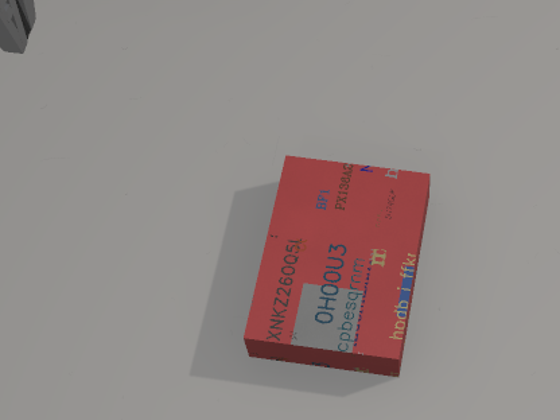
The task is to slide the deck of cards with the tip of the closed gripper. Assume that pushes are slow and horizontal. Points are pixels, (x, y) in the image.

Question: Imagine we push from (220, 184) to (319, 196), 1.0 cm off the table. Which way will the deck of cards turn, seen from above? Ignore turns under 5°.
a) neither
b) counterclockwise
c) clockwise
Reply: c
